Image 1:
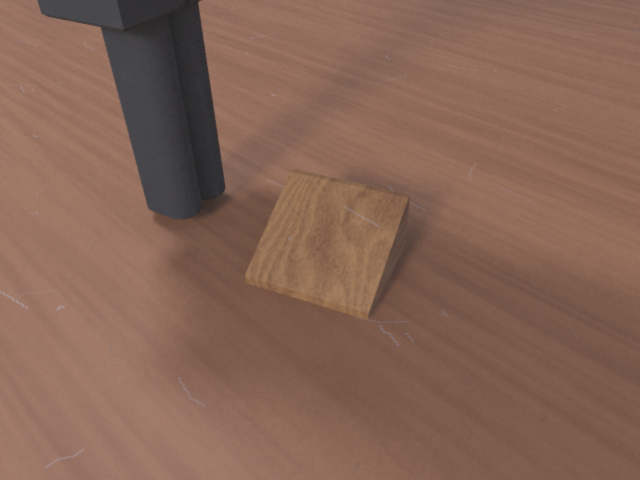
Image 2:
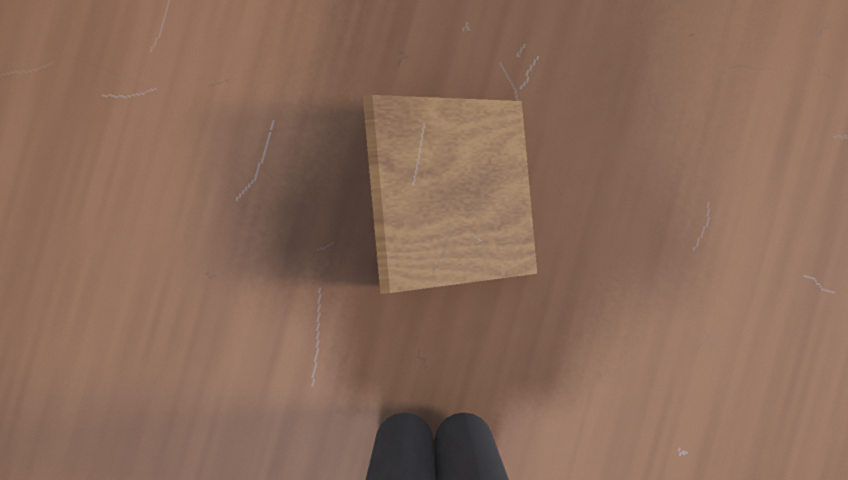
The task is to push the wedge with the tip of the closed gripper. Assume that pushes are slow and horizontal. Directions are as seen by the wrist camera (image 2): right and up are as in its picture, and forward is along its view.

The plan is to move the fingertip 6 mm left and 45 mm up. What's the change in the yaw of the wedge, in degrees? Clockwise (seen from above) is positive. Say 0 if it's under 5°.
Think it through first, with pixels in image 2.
The push goes from (434, 457) to (407, 264).
In image 2, it goes mostly up.
The center of mass is at (435, 194).
The push's line passes left of the center of mass.
Pushing up, left of the center of mass, turns it clockwise.
Answer: 8
